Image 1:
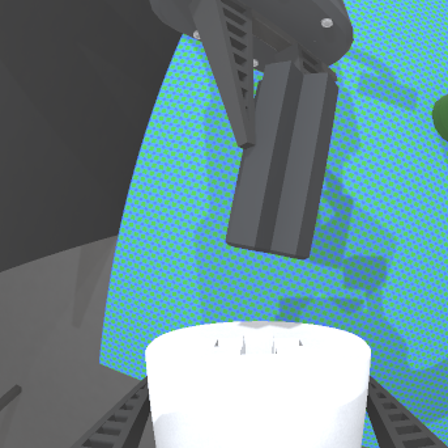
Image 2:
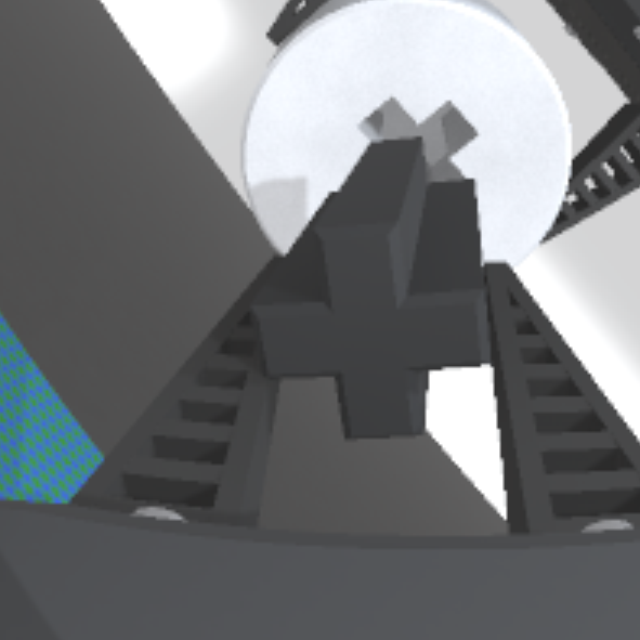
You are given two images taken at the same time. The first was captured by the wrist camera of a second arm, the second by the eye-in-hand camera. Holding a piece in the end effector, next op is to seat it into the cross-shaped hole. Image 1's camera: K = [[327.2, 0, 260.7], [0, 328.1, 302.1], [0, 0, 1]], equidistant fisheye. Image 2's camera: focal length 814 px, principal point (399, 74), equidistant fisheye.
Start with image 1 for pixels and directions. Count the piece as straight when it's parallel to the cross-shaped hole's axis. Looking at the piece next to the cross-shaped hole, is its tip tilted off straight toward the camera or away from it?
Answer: Its tip is tilted off away from the camera.
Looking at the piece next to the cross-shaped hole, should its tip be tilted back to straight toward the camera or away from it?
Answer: Its tip should be tilted back toward the camera.
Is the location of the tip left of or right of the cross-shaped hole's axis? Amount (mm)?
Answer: 2.3 mm right
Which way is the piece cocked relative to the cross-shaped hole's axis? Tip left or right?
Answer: Left
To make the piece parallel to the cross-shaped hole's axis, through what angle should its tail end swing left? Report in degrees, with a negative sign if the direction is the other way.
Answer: +11
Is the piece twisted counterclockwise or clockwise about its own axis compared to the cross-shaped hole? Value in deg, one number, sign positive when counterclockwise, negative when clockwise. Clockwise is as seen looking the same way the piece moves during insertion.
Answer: -34
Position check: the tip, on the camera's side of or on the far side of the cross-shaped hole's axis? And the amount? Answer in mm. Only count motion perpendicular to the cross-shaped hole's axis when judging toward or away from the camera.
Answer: 2.1 mm to the far side
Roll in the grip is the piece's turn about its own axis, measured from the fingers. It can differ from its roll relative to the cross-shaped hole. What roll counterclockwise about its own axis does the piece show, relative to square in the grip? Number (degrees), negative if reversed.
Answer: +8
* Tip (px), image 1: (265, 252)
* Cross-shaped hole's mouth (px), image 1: (258, 342)
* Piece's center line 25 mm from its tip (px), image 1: (278, 180)
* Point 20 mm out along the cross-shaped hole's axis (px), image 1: (258, 283)
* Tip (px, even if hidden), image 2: (405, 208)
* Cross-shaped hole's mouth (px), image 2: (415, 156)
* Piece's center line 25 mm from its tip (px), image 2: (395, 245)
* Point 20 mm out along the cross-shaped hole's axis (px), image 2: (419, 190)
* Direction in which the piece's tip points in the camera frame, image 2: [0.07, -0.08, 0.99]
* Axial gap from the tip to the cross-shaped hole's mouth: 30.4 mm
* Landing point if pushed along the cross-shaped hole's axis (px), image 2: (402, 155)
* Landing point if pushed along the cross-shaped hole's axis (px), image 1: (265, 340)
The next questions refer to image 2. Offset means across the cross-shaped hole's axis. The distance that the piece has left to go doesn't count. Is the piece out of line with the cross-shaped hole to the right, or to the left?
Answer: left
